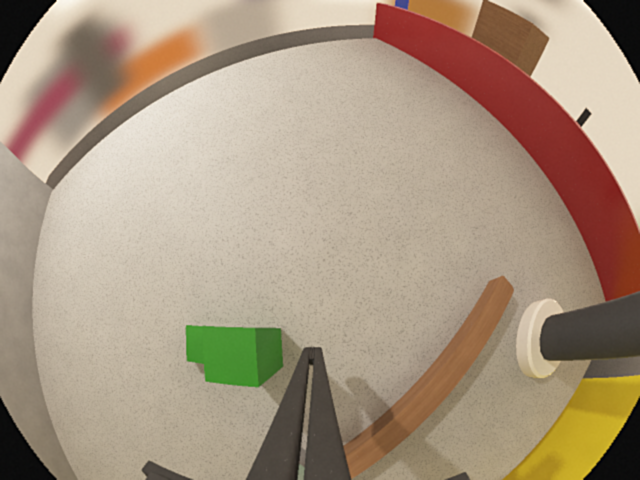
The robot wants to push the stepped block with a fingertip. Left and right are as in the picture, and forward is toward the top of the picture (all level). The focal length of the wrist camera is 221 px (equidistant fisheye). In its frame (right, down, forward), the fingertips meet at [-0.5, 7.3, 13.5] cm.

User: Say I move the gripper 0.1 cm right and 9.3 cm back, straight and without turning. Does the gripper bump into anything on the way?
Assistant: No.

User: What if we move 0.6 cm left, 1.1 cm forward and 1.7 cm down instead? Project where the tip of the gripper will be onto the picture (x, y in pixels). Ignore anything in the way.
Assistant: [306, 332]

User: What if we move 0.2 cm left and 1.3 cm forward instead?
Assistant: [309, 330]

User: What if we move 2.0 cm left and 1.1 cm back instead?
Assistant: [282, 363]

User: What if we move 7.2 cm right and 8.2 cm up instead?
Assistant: [492, 350]

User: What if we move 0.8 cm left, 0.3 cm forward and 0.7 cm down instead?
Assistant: [302, 343]

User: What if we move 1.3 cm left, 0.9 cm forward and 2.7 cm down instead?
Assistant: [298, 334]

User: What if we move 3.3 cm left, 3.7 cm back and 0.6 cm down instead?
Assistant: [267, 394]

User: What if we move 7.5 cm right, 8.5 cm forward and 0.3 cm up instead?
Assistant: [410, 230]
